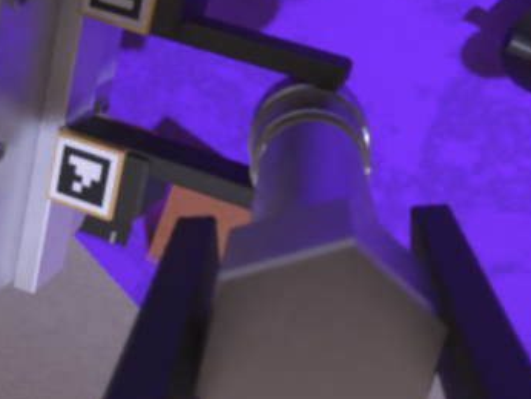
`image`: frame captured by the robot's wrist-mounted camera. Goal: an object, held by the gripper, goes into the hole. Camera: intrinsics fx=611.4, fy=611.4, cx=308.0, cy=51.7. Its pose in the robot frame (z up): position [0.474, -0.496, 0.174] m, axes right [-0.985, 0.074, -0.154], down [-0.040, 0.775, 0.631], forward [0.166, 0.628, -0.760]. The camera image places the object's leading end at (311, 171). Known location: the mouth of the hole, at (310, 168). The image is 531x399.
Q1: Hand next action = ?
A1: Shift the object 4 mm farther from the camera. Then push it straight in.

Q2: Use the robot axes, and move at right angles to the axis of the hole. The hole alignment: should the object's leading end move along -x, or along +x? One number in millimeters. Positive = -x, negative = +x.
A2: 0

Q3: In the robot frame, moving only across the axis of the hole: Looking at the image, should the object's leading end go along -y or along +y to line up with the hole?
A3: +y

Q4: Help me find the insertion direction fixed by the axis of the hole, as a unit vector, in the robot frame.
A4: [0.19, 0.46, -0.87]

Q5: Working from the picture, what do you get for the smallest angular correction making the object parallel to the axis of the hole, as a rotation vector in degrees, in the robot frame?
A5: [0, 0, 0]

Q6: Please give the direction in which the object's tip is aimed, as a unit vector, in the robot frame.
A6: [0.19, 0.45, -0.87]

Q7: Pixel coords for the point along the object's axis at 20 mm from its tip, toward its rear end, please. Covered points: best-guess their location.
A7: (313, 227)

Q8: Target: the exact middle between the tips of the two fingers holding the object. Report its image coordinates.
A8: (314, 249)

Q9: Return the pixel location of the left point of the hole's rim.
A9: (258, 170)

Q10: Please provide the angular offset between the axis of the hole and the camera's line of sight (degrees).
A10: 23

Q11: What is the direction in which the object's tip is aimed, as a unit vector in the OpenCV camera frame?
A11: [-0.01, -0.21, 0.98]

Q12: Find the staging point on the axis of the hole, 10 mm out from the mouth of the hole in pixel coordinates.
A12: (311, 190)

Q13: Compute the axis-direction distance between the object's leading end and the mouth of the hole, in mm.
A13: 11

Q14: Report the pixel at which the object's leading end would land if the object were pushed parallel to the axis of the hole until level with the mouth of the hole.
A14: (310, 148)
